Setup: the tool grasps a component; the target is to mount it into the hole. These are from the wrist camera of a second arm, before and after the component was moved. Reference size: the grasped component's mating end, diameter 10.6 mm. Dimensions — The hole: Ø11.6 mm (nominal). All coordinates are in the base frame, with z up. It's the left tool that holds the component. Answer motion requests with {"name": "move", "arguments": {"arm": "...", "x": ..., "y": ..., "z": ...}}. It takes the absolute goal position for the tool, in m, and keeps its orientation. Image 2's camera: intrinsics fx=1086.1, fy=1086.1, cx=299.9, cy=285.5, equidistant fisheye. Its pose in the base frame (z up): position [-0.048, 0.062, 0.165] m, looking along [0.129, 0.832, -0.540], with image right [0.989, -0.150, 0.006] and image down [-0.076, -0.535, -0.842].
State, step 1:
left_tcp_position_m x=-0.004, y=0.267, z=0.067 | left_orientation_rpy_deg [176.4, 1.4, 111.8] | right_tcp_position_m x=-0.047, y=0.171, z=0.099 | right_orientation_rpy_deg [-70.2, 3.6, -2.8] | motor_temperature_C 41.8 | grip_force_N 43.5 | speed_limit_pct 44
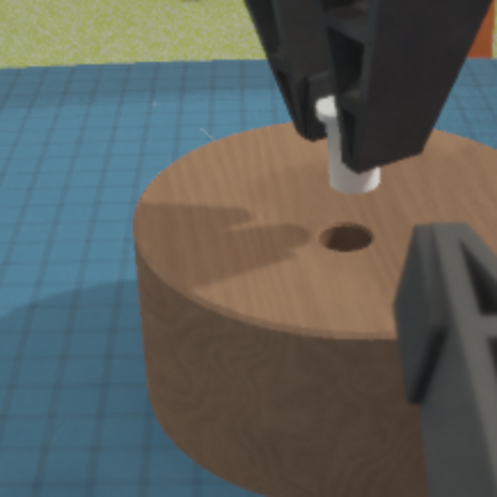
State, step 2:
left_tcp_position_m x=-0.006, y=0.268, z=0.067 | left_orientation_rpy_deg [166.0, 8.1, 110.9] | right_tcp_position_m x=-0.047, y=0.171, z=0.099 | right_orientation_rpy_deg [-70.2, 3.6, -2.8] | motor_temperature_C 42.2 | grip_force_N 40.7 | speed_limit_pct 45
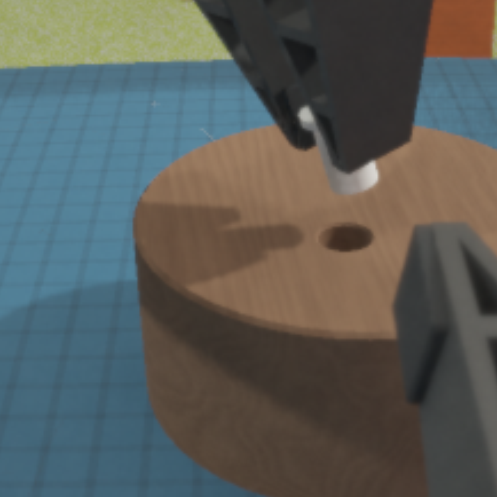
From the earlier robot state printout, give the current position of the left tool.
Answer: x=-0.006, y=0.268, z=0.067
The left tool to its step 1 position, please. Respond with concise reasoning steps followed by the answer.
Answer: Now at x=-0.006, y=0.268, z=0.067
Move by x=0.002, y=-0.001, z=0.000
x: -0.006 + 0.002 = -0.004
y: 0.268 - 0.001 = 0.267
z: 0.067 + 0.000 = 0.067
Answer: {"name": "move", "arguments": {"arm": "left", "x": -0.004, "y": 0.267, "z": 0.067}}
